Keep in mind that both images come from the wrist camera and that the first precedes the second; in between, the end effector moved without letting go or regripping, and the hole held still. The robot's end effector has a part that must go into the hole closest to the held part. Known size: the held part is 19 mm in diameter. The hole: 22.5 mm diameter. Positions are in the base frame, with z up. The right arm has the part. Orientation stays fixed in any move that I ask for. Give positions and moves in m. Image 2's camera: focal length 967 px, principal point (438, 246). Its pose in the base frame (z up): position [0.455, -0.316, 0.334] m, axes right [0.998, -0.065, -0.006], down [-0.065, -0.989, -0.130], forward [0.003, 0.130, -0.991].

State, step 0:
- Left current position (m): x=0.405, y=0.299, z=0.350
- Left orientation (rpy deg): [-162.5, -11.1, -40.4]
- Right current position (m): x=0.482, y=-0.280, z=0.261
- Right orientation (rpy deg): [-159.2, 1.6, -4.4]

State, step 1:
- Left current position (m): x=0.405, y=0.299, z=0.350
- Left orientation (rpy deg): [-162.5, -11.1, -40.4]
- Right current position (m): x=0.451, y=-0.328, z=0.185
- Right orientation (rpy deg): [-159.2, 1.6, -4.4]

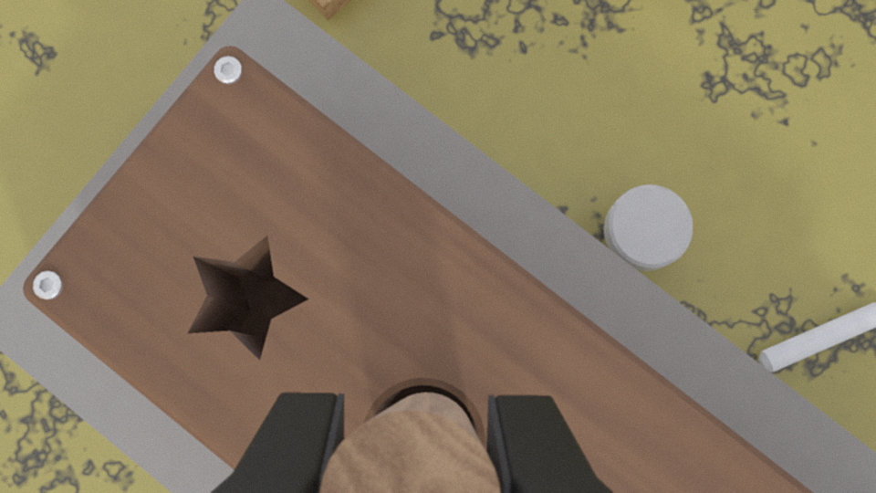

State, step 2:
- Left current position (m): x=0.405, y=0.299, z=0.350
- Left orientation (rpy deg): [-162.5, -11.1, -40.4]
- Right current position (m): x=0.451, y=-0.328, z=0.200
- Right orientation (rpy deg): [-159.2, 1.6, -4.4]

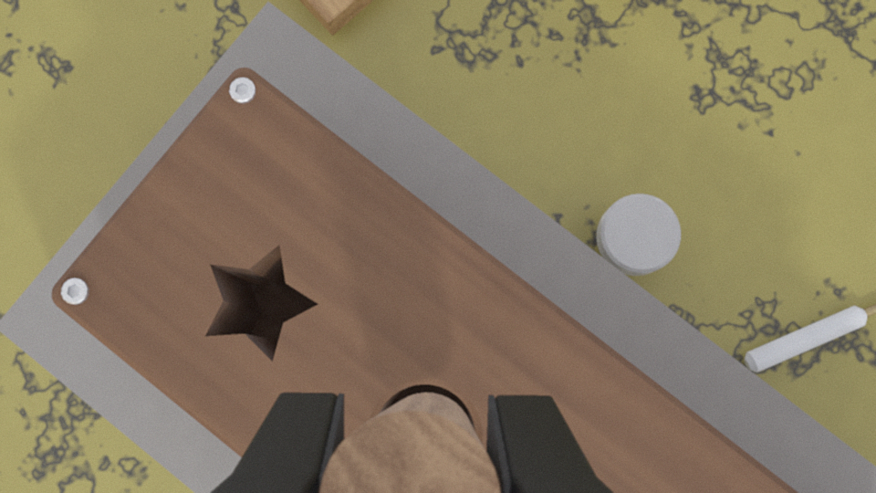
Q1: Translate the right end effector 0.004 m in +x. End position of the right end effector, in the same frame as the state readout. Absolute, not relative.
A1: x=0.455, y=-0.328, z=0.200

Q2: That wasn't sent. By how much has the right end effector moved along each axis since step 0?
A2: x=-0.031, y=-0.048, z=-0.061
